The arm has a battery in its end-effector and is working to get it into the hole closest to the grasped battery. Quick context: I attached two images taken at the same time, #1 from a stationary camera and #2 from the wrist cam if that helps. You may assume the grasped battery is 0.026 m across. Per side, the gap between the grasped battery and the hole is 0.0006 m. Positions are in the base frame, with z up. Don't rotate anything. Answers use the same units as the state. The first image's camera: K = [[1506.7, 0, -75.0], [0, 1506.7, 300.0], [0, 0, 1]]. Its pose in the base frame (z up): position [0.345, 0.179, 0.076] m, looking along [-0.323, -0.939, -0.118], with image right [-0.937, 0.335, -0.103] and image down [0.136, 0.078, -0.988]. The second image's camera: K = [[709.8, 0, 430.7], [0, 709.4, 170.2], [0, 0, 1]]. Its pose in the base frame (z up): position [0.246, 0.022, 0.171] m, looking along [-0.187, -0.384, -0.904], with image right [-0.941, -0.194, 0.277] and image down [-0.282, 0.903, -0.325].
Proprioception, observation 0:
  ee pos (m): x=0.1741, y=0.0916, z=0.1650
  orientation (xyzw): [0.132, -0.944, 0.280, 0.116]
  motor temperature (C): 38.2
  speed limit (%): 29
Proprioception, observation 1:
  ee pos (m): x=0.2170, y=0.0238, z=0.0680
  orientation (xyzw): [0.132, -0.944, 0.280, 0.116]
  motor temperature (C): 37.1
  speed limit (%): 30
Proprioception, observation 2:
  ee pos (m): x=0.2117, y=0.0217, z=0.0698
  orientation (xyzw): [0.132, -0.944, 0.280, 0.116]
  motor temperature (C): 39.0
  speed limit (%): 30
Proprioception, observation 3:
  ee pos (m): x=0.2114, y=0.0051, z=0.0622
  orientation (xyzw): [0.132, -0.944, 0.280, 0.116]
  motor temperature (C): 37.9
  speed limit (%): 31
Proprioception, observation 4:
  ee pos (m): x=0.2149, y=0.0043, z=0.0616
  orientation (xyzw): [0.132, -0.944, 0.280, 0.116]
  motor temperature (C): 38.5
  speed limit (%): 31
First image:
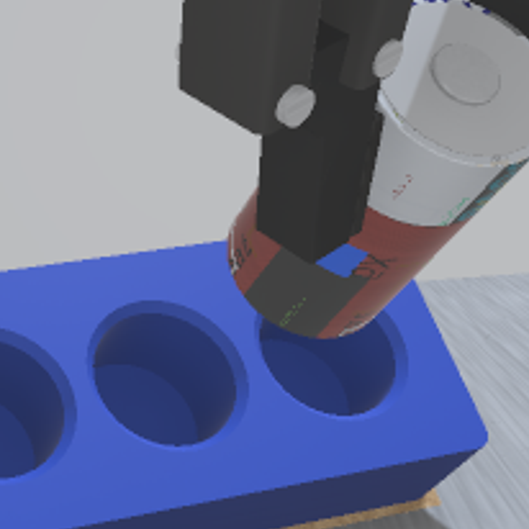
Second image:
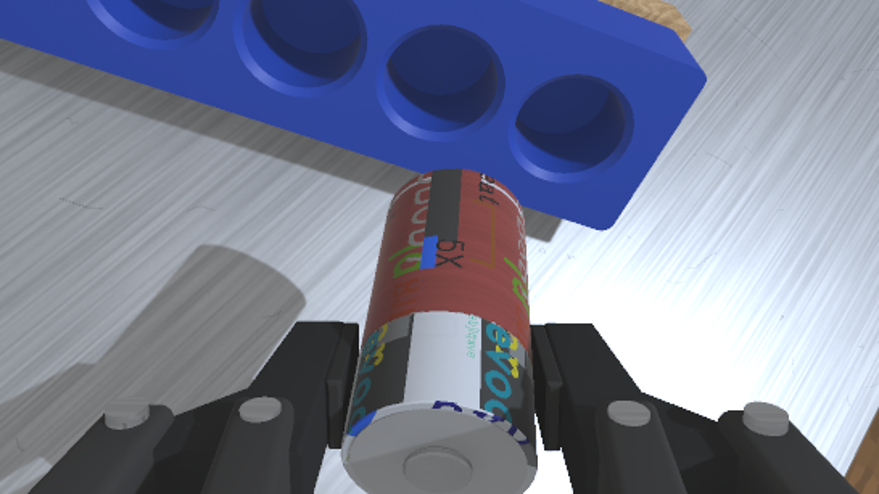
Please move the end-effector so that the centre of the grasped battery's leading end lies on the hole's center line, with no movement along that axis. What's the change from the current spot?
x=0.0052, y=-0.0030, z=0.0041
